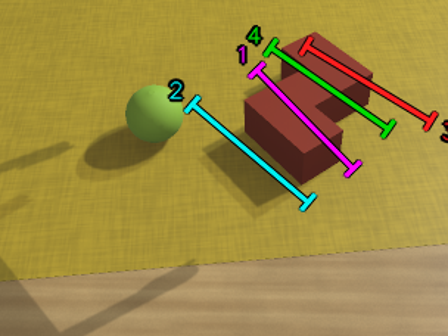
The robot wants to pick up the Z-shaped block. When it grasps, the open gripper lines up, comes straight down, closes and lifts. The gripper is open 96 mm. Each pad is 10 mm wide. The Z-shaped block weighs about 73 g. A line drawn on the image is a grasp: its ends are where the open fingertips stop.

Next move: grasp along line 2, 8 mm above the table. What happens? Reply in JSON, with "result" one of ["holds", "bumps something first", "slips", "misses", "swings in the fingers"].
{"result": "misses"}
